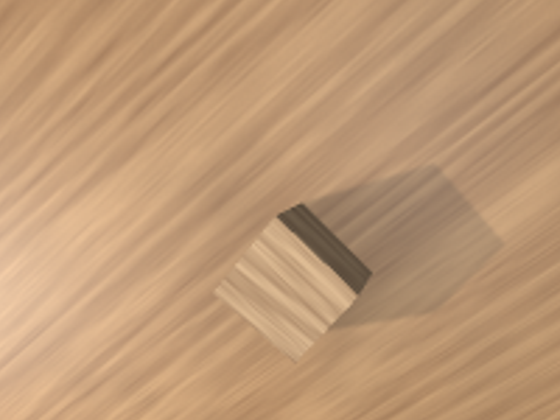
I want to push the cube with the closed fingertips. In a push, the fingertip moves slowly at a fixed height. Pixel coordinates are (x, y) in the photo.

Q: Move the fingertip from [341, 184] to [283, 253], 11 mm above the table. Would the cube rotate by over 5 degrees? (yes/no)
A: yes
